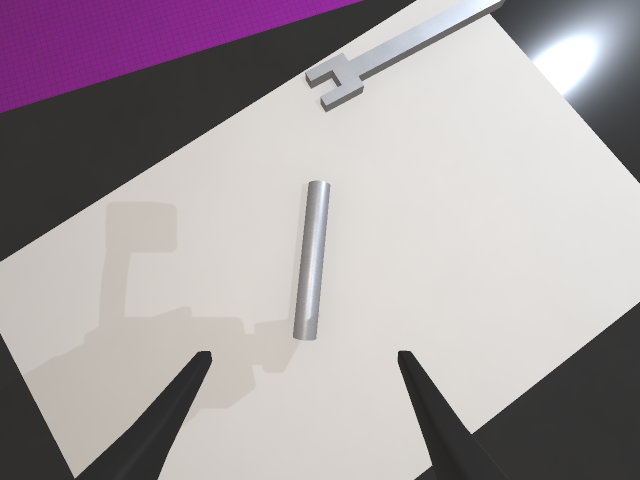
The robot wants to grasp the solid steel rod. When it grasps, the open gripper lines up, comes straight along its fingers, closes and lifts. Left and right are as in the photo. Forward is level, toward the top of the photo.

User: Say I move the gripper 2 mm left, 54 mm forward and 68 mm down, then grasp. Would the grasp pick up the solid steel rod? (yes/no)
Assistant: no
